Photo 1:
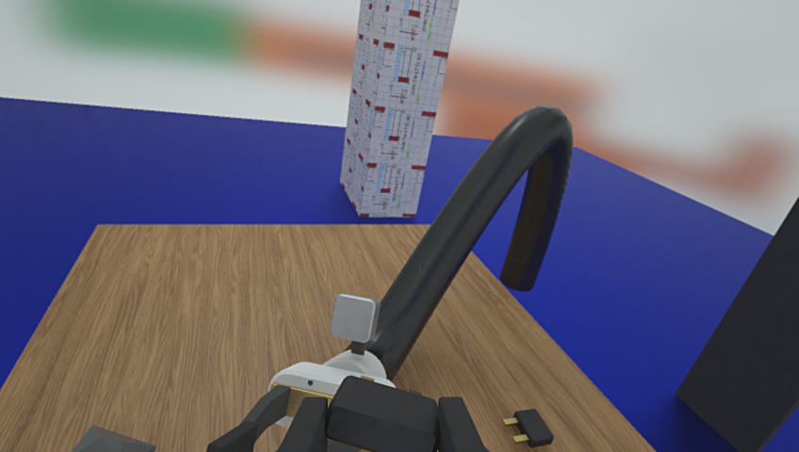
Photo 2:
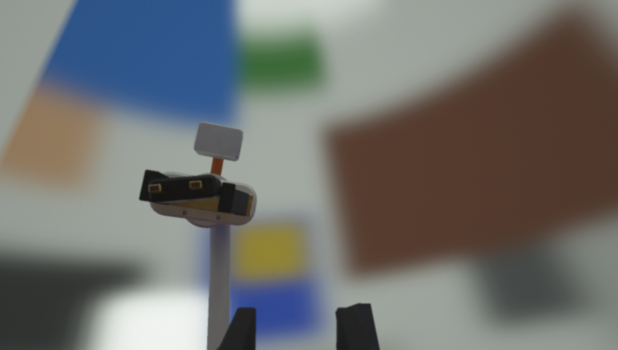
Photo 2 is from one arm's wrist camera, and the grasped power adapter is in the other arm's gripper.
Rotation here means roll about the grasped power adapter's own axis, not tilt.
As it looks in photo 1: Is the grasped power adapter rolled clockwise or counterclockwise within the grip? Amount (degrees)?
14.3° clockwise
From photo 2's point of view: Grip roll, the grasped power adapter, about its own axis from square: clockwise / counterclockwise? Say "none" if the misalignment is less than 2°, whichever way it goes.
counterclockwise
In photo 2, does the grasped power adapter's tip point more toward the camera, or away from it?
toward
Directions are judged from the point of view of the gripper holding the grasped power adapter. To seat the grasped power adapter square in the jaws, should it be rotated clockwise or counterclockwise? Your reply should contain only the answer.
counterclockwise
